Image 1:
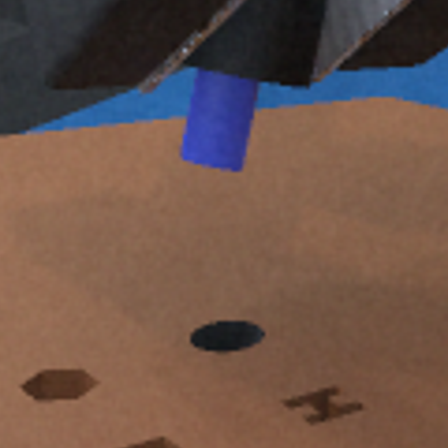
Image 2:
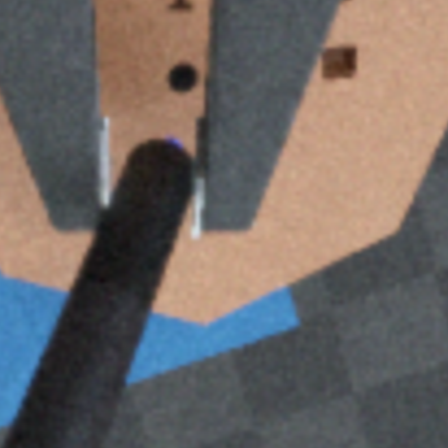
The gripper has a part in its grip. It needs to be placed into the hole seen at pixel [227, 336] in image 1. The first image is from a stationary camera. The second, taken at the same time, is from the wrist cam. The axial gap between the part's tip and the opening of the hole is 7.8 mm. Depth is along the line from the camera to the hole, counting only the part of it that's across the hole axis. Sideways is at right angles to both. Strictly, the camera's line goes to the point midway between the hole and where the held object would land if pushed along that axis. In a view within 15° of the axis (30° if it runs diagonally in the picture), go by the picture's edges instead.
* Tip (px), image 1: [210, 164]
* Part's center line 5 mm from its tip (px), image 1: [226, 84]
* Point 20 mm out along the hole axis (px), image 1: [200, 19]
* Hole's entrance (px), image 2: [183, 78]
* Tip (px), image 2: [170, 149]
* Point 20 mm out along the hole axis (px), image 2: [211, 134]
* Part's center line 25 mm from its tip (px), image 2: [128, 256]
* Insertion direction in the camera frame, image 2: [-0.16, -0.50, 0.85]
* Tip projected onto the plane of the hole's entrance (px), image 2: [161, 126]
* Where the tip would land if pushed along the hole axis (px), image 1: [220, 283]

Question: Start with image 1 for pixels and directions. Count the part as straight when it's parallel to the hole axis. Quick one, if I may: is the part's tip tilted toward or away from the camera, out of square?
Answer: Toward

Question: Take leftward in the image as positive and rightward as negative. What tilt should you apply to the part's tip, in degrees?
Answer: -16°

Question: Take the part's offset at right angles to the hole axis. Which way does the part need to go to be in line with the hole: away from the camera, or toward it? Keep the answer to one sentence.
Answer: It needs to go toward the camera.

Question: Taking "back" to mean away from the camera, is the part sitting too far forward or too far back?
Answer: too far back
